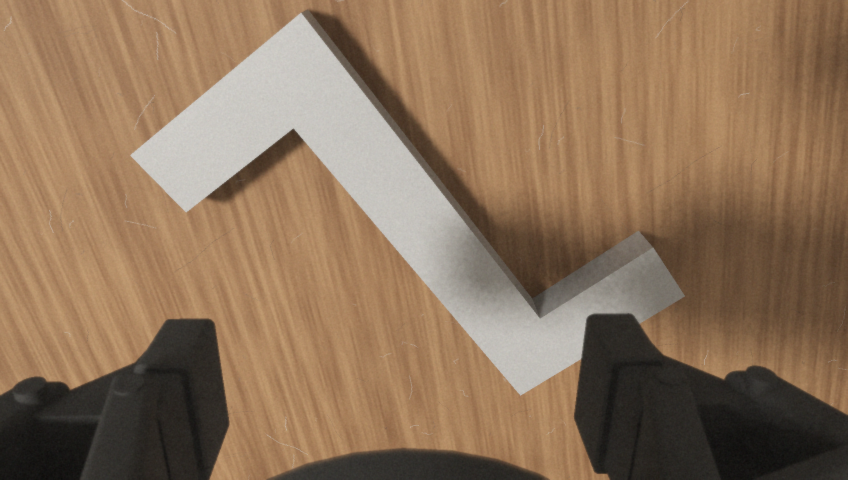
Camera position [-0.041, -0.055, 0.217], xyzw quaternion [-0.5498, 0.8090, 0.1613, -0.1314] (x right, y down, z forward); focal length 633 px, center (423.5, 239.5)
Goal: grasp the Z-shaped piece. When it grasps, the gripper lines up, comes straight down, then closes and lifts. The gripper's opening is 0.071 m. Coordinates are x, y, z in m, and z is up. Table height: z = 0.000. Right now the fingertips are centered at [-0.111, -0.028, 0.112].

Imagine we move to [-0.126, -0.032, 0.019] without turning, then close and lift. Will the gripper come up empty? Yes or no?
Yes

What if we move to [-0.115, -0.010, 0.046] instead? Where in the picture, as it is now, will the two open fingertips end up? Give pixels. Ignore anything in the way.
[233, 270] and [470, 267]

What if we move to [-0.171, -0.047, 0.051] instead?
[415, 384] and [636, 381]

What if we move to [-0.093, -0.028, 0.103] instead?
[190, 278] and [544, 275]

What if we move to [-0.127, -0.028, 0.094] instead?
[277, 383] and [580, 378]
